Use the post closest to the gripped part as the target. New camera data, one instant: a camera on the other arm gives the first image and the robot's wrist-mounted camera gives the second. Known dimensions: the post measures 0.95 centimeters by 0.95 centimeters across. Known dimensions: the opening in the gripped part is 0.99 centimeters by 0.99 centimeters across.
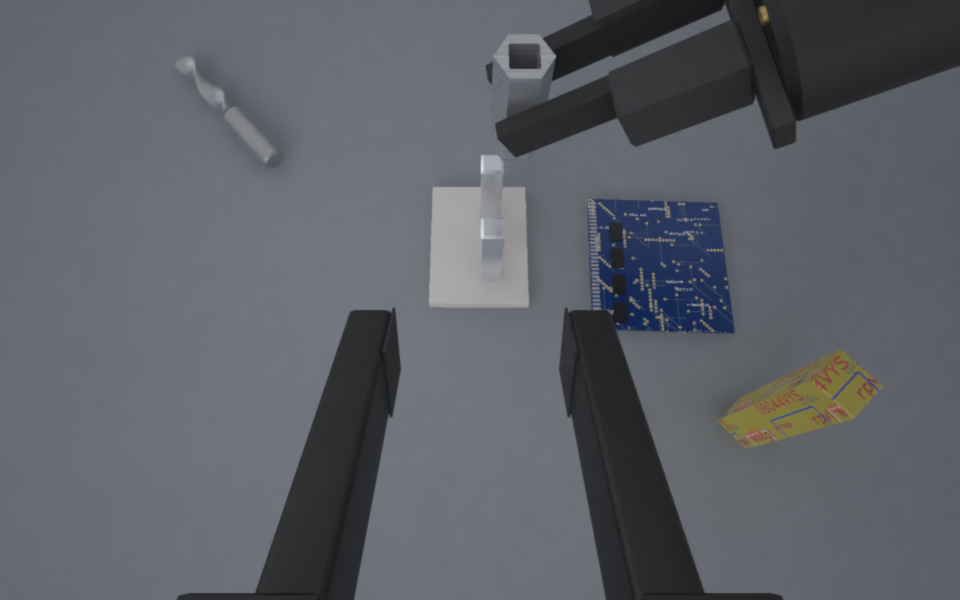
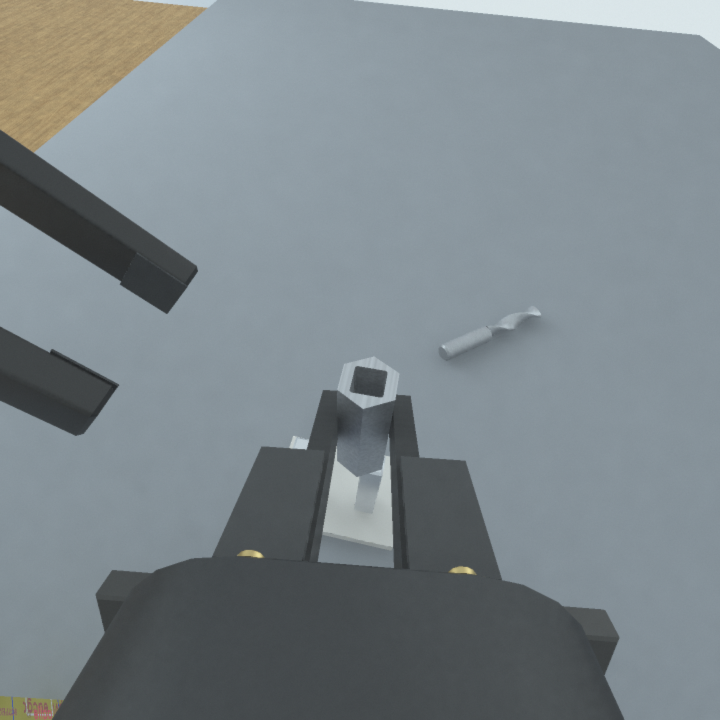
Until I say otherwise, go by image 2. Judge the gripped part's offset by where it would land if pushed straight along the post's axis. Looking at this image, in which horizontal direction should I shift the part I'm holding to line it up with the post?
To the right.

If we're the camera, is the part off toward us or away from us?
toward us

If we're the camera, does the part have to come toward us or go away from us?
away from us
